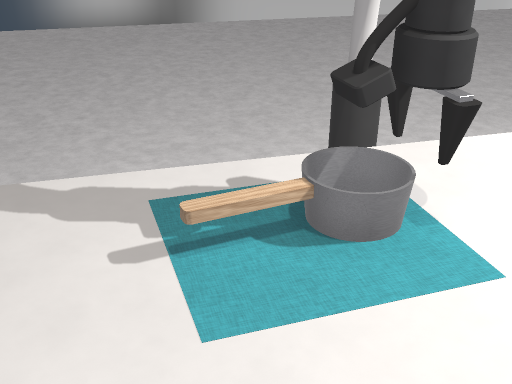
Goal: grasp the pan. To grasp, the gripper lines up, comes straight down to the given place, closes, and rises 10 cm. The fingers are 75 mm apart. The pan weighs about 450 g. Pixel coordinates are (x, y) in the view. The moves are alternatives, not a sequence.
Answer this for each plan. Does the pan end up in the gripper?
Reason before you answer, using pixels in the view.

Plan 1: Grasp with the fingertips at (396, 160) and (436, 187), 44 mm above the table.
Way in: clear.
Between the pads: nothing. They close 7 mm to the side of it.
Answer: No

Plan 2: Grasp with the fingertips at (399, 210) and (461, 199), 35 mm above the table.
Way in: a finger hits the pan at (400, 189).
Answer: No

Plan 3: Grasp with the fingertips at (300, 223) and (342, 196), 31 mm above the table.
Way in: clear.
The fingers overlap it by 28 mm from their tips.
Width at the pads: 7 mm
Once gripped, the pads press on it about 5° from head-on.
Weight: about 450 g
Center of mass: (346, 199), 47 mm horizontally from the middle of where it's gripped
The pads can hold that.
Answer: Yes
